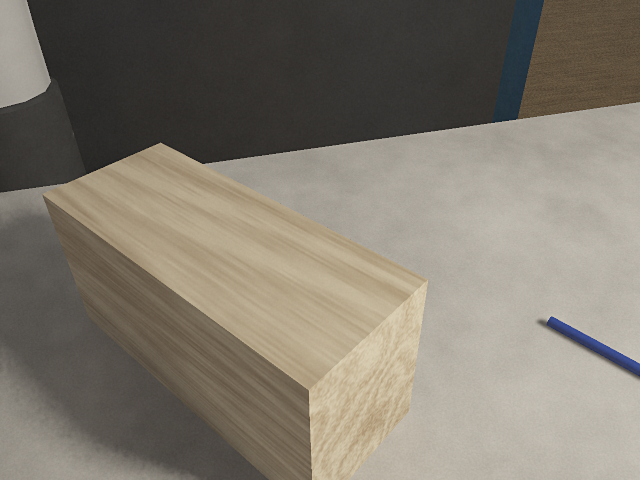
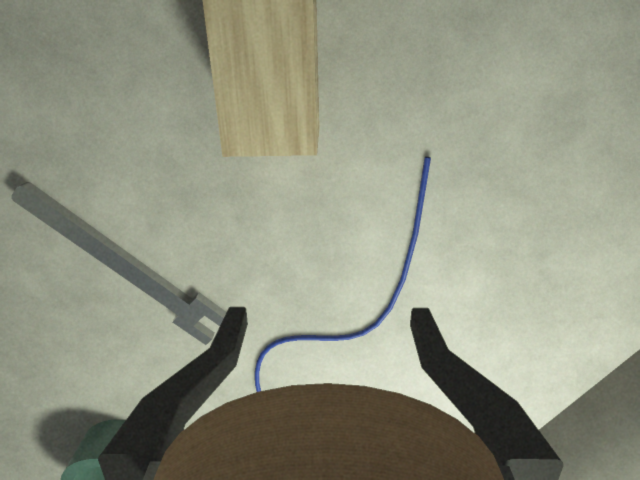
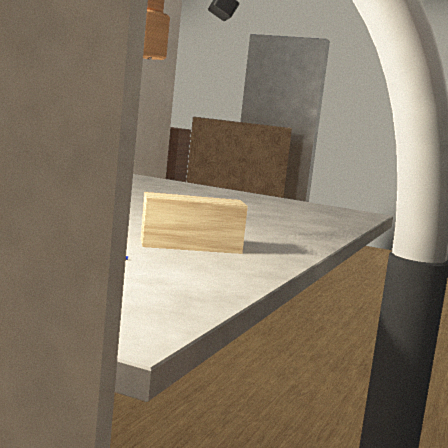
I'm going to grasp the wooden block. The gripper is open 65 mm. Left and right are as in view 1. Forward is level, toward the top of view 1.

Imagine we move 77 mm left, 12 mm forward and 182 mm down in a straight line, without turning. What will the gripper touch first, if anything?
The wooden block
